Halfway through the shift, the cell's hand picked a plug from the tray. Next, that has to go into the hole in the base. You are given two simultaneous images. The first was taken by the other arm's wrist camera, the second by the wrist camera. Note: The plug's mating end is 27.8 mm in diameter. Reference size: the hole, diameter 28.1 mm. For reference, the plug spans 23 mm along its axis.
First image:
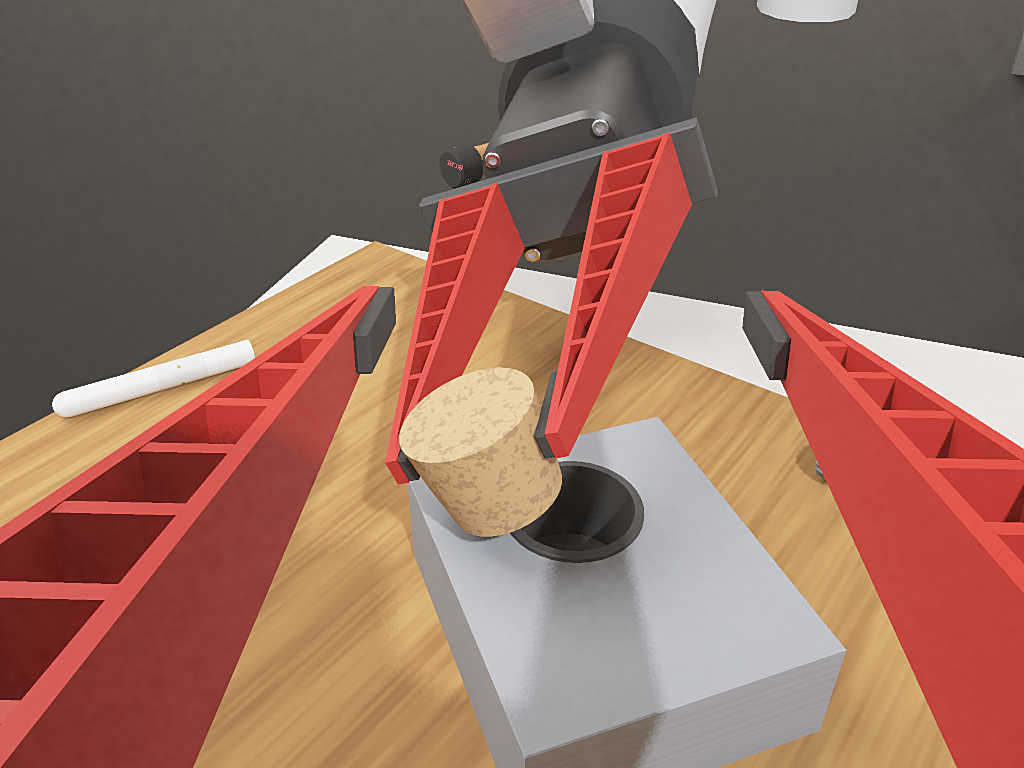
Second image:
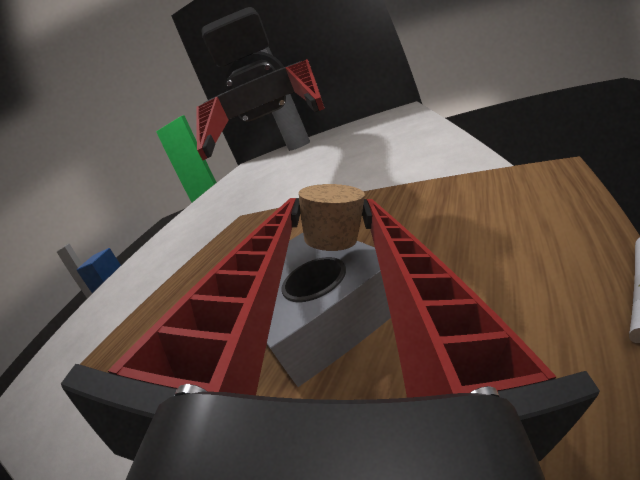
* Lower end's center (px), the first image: (507, 493)
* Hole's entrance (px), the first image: (573, 506)
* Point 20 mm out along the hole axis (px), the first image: (576, 437)
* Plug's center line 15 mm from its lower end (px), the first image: (480, 441)
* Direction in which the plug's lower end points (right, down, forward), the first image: [0.37, 0.78, 0.51]
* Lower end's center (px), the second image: (330, 239)
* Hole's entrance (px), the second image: (312, 276)
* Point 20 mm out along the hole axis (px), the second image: (295, 241)
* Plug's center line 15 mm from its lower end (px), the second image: (331, 209)
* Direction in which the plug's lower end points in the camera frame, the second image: [0.00, 0.92, 0.40]
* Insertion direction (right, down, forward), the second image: [0.37, 0.84, 0.38]
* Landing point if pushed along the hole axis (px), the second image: (338, 257)
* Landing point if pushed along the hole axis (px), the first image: (507, 529)

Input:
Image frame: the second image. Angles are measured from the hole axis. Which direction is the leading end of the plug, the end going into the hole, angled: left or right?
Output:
left

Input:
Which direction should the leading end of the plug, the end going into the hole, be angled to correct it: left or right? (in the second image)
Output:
right

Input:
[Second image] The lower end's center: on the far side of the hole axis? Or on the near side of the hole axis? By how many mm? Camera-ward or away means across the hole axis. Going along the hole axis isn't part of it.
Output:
7 mm to the far side

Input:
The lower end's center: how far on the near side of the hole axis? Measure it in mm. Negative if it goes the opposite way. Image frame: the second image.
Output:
-7
